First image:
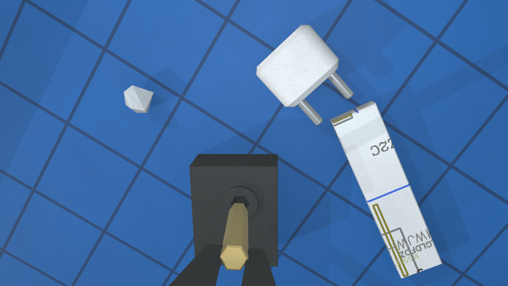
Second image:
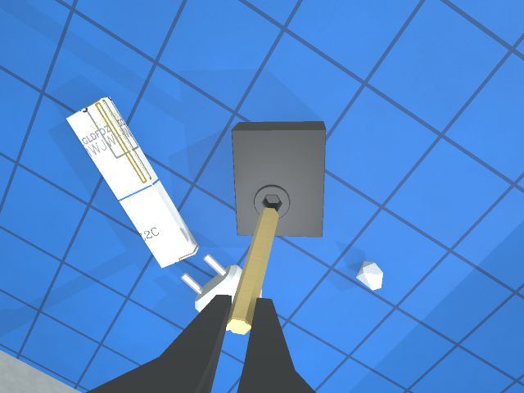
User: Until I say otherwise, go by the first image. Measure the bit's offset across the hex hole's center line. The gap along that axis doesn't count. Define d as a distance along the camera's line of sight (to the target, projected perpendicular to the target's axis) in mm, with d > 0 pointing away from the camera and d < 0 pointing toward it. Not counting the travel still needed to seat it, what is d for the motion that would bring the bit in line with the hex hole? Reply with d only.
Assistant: 1
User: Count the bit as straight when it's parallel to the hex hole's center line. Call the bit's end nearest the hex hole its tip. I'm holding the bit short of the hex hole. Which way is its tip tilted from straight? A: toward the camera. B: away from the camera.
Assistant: B
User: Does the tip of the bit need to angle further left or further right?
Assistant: Further right
